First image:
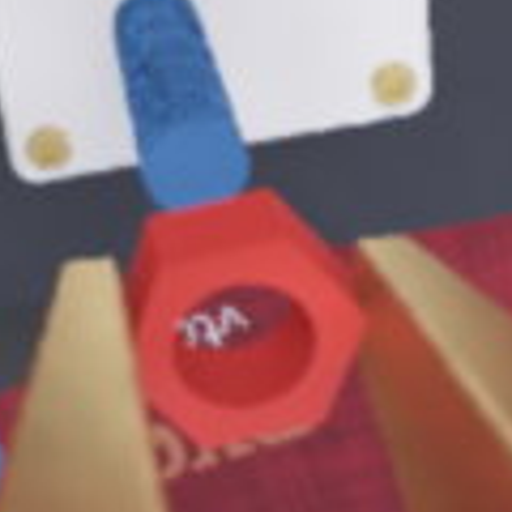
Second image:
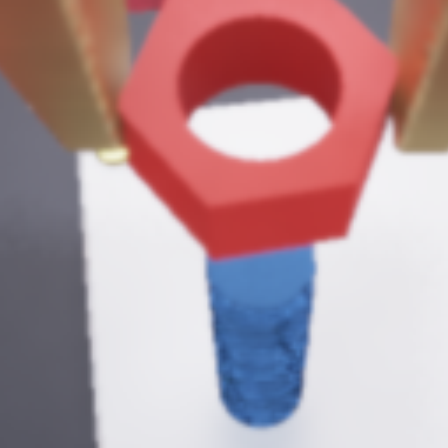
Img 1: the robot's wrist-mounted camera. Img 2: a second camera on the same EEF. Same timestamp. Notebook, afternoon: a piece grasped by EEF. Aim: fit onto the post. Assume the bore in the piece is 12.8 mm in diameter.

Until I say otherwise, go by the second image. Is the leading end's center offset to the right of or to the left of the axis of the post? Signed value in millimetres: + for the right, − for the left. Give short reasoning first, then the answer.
Leading end at (259,149), post at (260,257)
Gap along the axis ≈ 25.2 mm
Pushed straight on, it lands at (259,264)
Its miss has a component of 1.1 px to the left
Scale that way ≈ 9.72 px/mm
Offset = 1.1 / 9.72 = 0.1 mm
So: -0.1
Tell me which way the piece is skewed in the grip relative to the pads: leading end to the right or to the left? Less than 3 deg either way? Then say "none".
none
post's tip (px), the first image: (196,169)
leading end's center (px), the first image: (227,291)
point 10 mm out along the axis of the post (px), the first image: (208,211)
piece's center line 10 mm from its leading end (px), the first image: (244,346)
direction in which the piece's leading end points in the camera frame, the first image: [-0.06, -0.50, 0.87]
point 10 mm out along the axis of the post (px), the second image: (260,216)
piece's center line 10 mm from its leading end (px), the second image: (259,85)
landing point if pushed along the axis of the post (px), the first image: (195,176)
